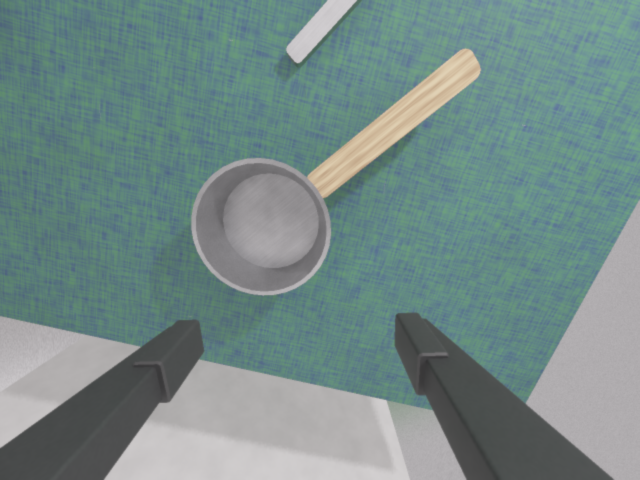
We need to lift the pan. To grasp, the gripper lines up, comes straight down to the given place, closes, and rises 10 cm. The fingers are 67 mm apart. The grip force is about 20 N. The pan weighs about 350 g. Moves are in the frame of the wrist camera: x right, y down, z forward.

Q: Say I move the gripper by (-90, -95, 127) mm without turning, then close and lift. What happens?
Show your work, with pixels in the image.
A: Open fingertips: (168, 169) and (245, 166)
Their height above the table: 16 mm
Way in: a finger hits the pan at (244, 159).
Answer: A finger hits the pan on the way in.

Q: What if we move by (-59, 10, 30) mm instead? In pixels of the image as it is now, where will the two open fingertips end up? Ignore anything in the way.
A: (107, 333) and (248, 328)

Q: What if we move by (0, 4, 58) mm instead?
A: (249, 304) and (364, 301)
